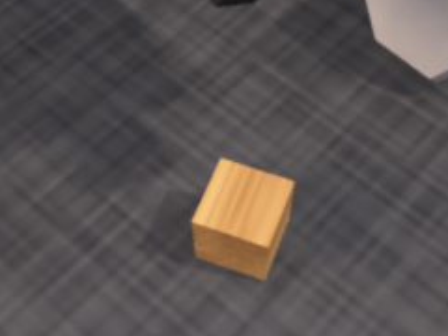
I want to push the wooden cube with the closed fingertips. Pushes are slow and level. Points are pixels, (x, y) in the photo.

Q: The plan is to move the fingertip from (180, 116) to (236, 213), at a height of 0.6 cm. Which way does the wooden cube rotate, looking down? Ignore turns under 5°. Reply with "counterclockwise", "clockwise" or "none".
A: none
